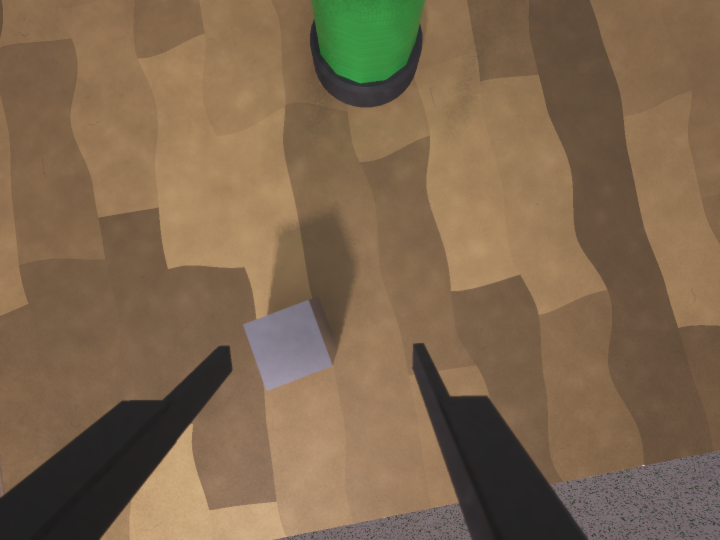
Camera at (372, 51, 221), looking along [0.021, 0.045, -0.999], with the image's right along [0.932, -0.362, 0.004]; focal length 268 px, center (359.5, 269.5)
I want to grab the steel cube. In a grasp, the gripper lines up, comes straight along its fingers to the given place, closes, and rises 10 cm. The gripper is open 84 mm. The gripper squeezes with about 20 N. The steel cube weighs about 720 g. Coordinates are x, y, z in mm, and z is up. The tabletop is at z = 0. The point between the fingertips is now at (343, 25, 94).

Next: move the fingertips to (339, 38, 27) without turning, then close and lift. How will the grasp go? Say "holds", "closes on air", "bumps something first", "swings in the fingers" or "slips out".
bumps something first
